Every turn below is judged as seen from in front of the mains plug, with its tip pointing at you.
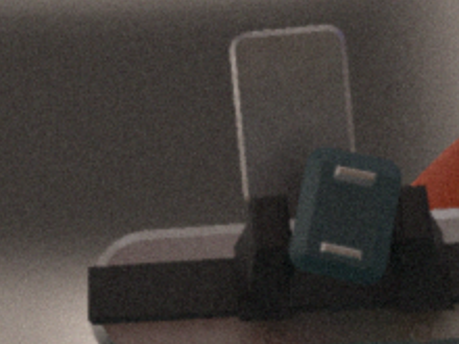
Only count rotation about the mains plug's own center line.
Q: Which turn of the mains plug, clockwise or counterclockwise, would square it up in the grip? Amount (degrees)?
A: 17° counterclockwise
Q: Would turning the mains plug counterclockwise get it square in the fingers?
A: Yes
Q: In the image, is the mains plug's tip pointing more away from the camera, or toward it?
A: Toward
